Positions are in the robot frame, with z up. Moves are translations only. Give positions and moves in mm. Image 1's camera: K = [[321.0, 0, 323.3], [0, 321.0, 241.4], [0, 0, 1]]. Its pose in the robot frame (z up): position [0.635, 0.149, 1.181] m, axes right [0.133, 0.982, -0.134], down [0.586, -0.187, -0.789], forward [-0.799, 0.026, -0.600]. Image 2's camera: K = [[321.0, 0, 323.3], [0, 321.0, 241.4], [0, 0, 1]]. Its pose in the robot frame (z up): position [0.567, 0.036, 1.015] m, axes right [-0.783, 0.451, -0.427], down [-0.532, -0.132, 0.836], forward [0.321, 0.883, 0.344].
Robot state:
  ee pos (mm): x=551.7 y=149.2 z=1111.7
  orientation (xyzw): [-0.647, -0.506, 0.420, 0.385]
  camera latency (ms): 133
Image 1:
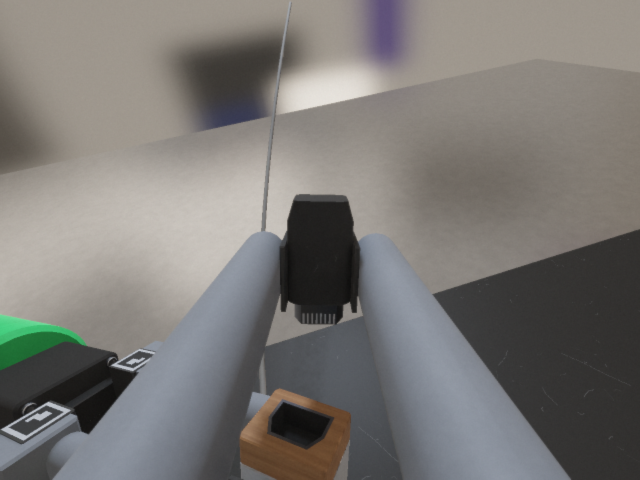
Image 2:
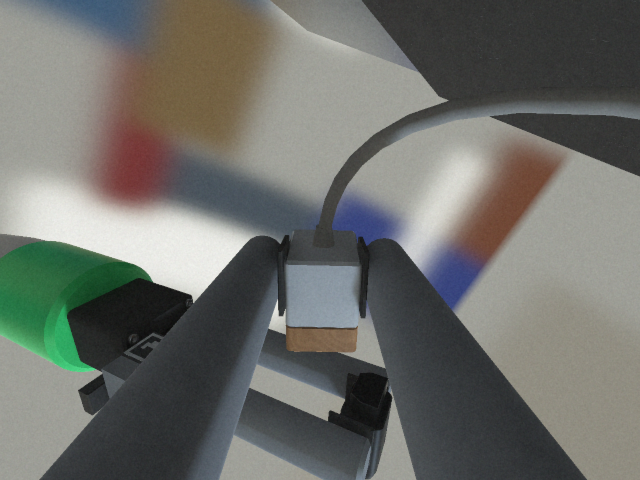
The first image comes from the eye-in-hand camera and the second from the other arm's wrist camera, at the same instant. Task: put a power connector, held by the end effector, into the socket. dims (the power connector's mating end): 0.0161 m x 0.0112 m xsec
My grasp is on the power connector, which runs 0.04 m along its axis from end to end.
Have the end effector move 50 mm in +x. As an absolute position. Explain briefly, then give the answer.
Now at x=551.7 y=149.2 z=1111.7
Move by x=50.0 y=0.0 z=0.0
x: 551.7 + 50.0 = 601.7
y: 149.2 + 0.0 = 149.2
z: 1111.7 + 0.0 = 1111.7
So: x=601.7 y=149.2 z=1111.7
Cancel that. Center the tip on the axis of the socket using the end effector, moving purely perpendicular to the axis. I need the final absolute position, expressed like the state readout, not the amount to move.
x=567.7 y=142.6 z=1119.4
